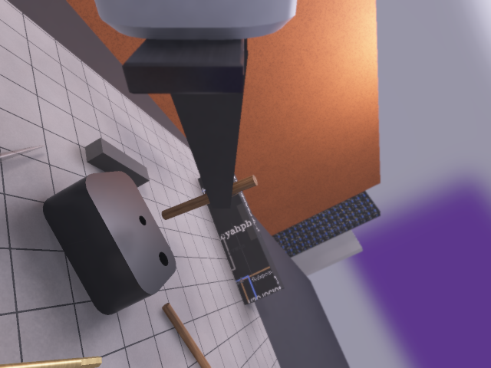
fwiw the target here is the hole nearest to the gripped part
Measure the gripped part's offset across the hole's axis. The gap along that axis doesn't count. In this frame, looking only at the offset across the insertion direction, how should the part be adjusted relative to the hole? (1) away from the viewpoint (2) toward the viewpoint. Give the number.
1
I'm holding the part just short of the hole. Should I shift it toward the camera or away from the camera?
I should shift it away from the camera.
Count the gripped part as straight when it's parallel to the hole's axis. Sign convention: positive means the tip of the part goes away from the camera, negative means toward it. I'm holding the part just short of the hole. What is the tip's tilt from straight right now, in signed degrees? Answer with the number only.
10
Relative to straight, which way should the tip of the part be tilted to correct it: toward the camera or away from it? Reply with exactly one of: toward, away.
toward
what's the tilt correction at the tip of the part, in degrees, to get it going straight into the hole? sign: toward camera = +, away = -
+10°
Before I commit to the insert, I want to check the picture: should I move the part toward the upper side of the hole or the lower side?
Move it toward the upper side in the picture.
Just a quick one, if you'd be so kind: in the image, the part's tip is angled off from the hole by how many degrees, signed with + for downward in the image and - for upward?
-6°
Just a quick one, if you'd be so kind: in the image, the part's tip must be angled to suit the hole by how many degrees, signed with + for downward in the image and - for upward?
+6°
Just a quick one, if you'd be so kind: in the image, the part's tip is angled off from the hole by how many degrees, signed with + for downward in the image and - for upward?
-6°
